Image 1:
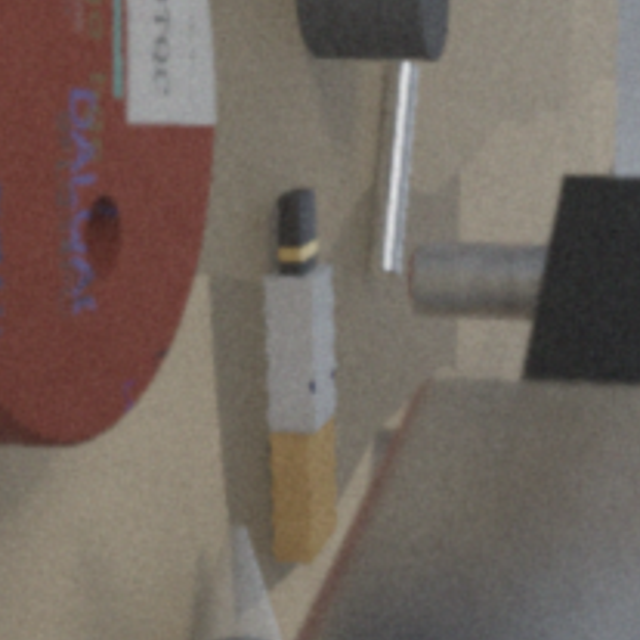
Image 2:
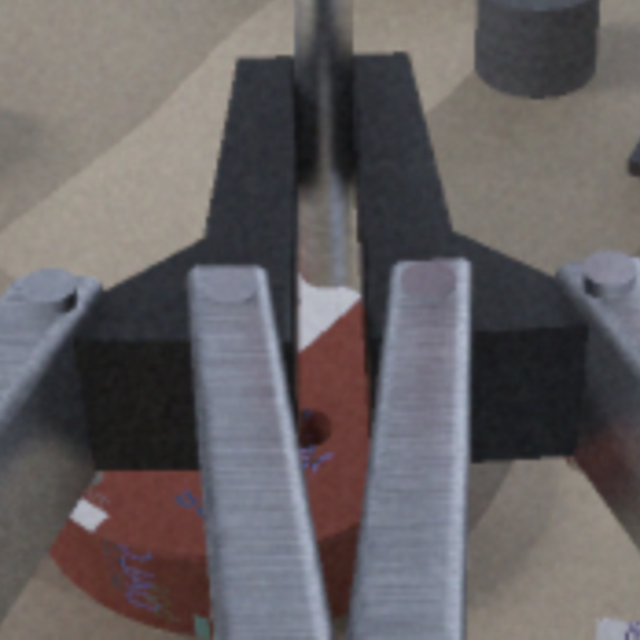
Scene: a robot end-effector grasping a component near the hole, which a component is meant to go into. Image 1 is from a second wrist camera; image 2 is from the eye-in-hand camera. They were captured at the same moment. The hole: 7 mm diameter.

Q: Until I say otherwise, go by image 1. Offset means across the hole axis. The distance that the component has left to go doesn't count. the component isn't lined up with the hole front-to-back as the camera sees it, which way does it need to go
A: forward, toward the camera
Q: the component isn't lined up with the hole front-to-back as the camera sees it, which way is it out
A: back, away from the camera
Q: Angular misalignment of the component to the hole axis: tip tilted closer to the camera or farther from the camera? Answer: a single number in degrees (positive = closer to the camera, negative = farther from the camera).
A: 0
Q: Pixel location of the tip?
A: [415, 277]
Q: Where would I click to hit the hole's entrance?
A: [103, 237]
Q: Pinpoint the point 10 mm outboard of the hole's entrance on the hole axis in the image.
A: [224, 241]
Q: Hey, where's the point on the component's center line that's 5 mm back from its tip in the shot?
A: [477, 280]
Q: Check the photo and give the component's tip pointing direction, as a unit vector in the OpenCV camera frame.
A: [-1.00, -0.04, 0.09]
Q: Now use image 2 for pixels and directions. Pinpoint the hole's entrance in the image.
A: [305, 428]
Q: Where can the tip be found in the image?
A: [327, 274]
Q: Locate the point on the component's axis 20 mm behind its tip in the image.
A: [325, 131]
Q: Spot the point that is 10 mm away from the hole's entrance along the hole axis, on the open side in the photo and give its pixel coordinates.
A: [302, 370]
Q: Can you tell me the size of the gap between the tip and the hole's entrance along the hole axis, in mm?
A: 25.1
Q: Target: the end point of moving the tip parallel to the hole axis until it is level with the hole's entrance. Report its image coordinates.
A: [332, 427]
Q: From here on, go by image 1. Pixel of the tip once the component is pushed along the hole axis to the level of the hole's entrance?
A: [114, 267]
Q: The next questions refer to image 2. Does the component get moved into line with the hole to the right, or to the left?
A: left
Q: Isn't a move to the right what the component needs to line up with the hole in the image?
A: No
